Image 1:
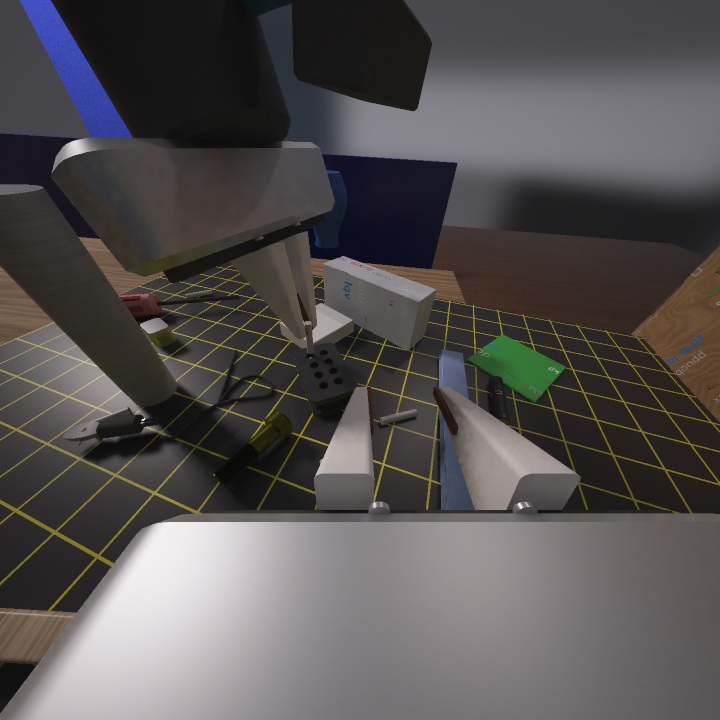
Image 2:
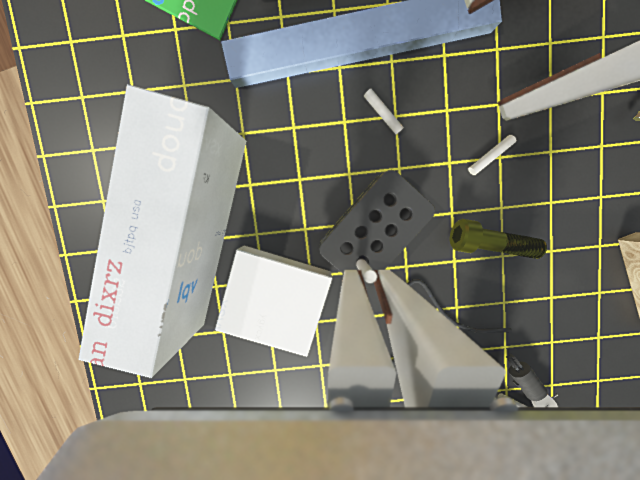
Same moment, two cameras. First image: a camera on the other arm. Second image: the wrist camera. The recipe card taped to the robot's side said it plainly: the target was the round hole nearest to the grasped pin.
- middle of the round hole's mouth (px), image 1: (310, 356)
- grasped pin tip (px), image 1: (310, 351)
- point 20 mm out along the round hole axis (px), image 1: (308, 336)
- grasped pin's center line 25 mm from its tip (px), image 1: (308, 326)
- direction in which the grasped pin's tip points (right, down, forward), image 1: [-0.07, 0.74, 0.67]
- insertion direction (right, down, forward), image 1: [-0.04, 0.74, 0.68]
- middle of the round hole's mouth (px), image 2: (363, 261)
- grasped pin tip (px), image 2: (361, 264)
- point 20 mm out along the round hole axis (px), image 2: (369, 270)
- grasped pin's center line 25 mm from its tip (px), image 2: (369, 275)
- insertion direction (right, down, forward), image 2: [0.00, -0.12, 0.99]
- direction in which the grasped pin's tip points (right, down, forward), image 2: [0.02, -0.10, 0.99]
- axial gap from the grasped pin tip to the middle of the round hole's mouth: 3.3 mm
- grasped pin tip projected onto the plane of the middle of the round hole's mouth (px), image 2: (360, 263)
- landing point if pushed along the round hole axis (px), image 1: (310, 354)
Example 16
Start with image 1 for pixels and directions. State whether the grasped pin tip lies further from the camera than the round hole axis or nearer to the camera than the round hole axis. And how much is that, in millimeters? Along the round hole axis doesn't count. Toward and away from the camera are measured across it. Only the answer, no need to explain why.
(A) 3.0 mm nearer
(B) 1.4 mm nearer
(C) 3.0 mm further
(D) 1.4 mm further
D
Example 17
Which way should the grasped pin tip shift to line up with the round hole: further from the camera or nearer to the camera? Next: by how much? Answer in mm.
nearer, 1.4 mm
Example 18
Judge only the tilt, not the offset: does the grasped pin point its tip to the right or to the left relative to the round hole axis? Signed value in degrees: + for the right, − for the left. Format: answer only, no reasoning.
-2
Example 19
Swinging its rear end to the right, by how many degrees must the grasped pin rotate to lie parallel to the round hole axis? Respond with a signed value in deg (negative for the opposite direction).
-2
